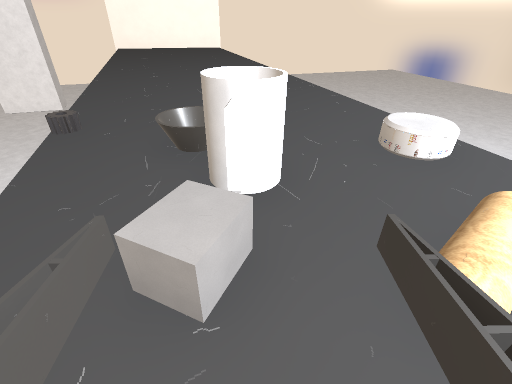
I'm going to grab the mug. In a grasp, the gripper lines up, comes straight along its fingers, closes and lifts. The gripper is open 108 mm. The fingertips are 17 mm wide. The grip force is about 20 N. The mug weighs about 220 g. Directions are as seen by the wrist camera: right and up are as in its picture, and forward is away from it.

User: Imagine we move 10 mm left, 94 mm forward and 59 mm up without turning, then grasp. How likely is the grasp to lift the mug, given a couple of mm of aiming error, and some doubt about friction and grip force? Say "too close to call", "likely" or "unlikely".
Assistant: likely

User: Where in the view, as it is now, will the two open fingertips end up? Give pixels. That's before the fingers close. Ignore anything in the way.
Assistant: (163, 133) and (310, 134)

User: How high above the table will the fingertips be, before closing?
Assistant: 67 mm

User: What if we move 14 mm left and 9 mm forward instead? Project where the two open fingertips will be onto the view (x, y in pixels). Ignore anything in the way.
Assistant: (87, 229) and (339, 227)
